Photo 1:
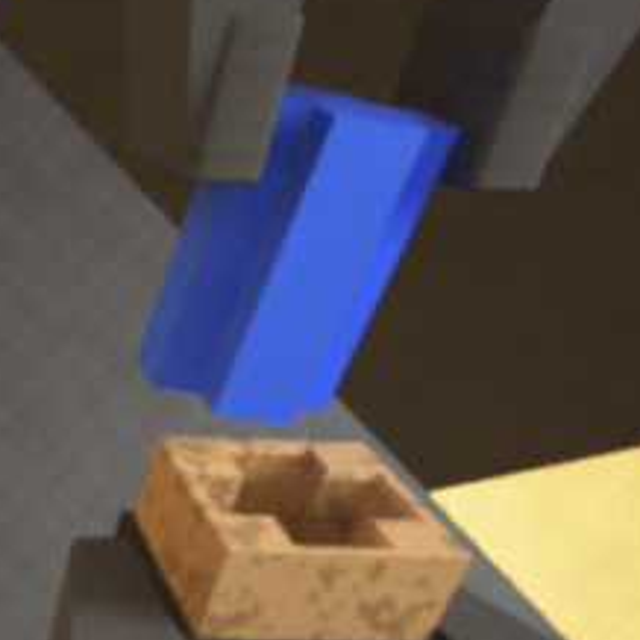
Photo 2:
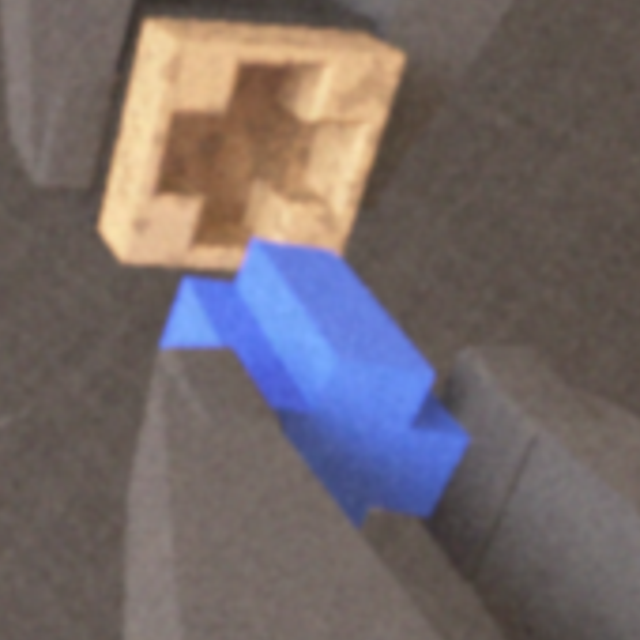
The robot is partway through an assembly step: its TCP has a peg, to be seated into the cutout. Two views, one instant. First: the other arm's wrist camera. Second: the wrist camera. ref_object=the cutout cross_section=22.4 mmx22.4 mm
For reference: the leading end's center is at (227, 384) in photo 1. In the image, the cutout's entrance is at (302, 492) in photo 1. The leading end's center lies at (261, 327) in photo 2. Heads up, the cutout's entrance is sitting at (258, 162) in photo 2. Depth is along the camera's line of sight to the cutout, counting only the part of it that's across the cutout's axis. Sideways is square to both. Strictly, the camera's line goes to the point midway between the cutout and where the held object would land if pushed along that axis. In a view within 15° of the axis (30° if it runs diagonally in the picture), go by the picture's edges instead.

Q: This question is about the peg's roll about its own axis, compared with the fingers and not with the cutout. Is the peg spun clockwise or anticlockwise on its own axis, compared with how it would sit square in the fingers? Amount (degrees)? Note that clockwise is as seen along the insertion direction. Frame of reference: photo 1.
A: Clockwise, 7°
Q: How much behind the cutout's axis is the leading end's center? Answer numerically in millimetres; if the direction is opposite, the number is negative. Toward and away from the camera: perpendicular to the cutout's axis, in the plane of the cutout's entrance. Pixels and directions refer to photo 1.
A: 15.0
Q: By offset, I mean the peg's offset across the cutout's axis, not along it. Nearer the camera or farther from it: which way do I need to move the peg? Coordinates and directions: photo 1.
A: Nearer the camera.
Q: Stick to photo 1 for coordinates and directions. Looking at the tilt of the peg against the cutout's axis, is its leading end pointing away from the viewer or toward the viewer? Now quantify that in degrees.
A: Toward, 3°
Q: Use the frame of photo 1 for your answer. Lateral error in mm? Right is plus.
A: -12.6 mm
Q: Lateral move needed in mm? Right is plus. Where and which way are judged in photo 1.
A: 12.6 mm
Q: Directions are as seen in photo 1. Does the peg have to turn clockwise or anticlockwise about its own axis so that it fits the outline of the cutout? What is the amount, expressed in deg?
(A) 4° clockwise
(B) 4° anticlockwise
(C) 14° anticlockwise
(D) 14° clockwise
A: B
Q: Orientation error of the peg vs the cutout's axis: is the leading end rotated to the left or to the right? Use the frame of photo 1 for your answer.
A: Left
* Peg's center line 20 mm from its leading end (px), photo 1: (293, 223)
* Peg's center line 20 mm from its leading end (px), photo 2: (307, 403)
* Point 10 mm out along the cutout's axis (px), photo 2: (289, 189)
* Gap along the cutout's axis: 4.8 mm
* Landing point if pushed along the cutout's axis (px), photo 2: (247, 311)
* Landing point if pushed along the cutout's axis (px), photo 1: (215, 419)
